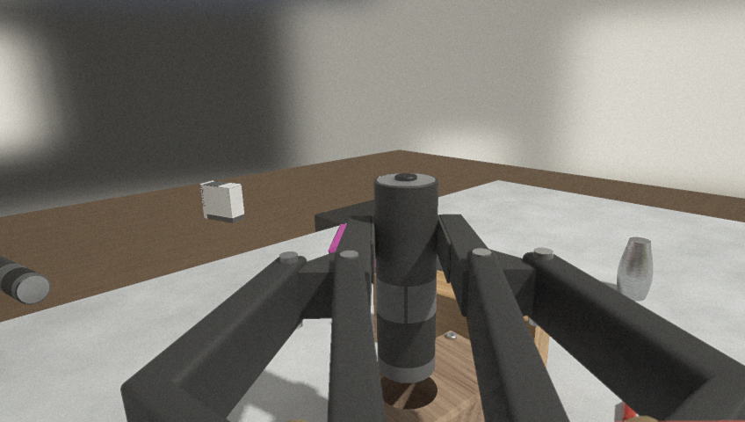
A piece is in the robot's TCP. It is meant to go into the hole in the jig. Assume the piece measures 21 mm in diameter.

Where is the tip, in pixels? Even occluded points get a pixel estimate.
[406, 365]
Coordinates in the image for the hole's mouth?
[407, 388]
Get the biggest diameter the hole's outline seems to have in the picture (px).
60 px
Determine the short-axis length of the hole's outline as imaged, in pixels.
39 px
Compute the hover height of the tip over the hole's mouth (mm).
6 mm
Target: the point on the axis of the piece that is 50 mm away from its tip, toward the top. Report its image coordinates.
[406, 237]
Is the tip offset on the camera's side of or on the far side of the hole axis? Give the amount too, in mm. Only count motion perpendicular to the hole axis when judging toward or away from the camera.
far side, 6 mm
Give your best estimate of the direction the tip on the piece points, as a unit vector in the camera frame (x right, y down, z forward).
[0.02, 0.96, 0.28]
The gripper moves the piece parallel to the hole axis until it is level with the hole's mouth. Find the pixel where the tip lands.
[406, 378]
